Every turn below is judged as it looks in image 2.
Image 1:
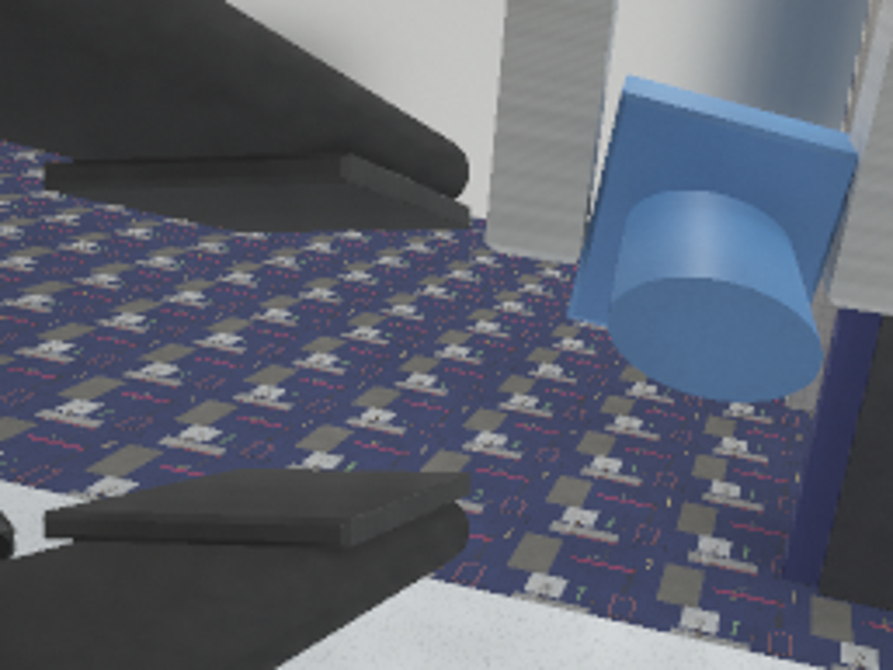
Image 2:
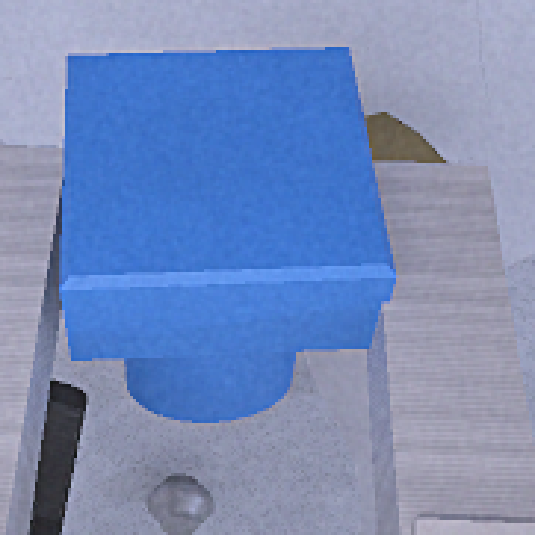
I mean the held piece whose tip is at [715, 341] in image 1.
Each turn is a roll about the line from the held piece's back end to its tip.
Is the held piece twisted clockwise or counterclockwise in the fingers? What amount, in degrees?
6 degrees counterclockwise
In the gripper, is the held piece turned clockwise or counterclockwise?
Counterclockwise
